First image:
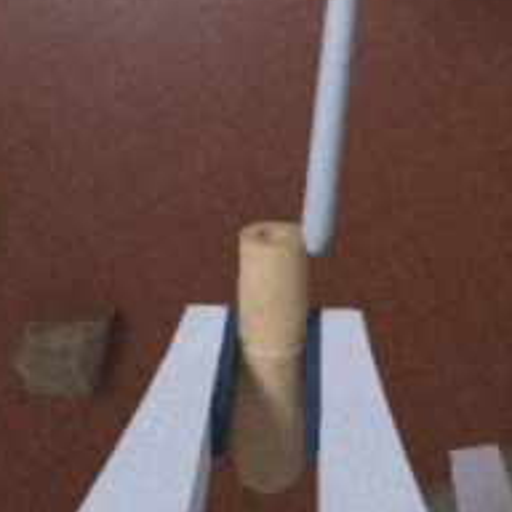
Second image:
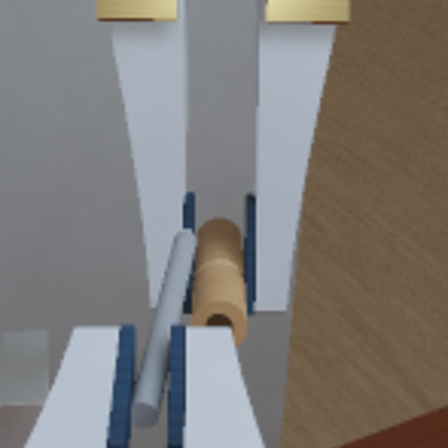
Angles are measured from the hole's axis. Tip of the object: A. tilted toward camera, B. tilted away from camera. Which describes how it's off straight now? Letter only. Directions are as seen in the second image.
A
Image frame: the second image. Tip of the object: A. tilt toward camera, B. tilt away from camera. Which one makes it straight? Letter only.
B
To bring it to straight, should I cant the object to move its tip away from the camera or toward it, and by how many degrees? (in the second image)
Tip away from the camera, 5°
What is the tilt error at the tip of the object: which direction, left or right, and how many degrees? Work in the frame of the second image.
Right, 5°
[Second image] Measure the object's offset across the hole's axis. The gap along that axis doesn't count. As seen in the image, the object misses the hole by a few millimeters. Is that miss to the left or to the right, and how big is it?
To the left, 6.9 mm
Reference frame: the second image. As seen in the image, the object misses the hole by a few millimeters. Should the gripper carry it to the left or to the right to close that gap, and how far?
To the right, 6.9 mm
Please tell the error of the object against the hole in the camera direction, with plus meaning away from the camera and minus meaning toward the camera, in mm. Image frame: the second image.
-22.6 mm
